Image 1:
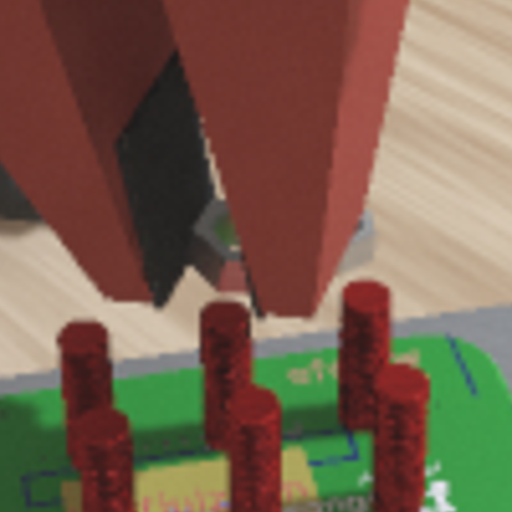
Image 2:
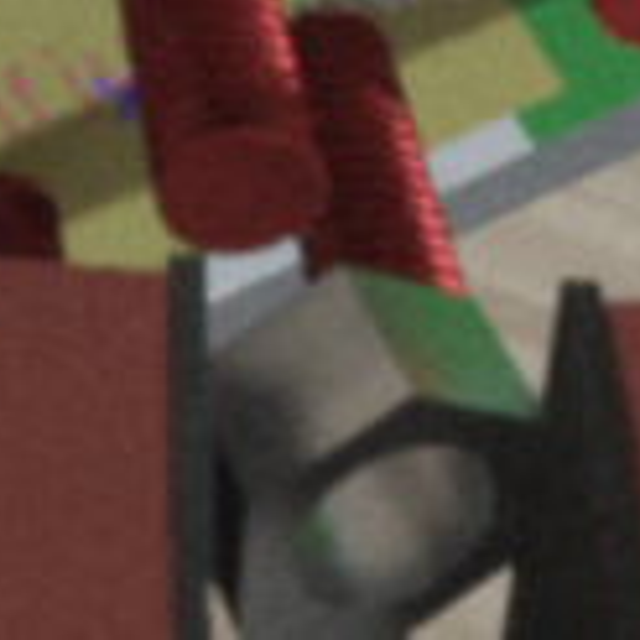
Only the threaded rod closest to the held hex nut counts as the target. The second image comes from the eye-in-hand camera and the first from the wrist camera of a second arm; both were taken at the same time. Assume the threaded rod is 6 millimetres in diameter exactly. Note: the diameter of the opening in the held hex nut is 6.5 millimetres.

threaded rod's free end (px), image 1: [225, 314]
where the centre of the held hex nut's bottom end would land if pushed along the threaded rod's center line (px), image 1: [234, 317]
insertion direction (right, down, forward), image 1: [0.07, 0.81, 0.58]
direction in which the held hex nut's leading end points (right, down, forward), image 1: [-0.14, 0.76, 0.63]
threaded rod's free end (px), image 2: [241, 198]
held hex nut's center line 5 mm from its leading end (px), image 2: [393, 526]
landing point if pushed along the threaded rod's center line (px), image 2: [276, 201]

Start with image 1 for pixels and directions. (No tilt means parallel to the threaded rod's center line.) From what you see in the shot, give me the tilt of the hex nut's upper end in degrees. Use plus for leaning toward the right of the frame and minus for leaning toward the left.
13°

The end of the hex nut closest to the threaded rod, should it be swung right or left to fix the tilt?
It should be swung right.
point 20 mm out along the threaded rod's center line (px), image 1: [221, 170]

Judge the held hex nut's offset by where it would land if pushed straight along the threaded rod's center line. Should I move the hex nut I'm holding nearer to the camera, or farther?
I should move it farther.

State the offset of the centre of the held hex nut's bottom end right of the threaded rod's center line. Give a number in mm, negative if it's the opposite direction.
1.0

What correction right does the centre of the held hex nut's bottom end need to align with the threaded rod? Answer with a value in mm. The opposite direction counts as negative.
-1.0
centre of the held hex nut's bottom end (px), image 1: [233, 265]
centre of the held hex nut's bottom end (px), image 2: [322, 391]
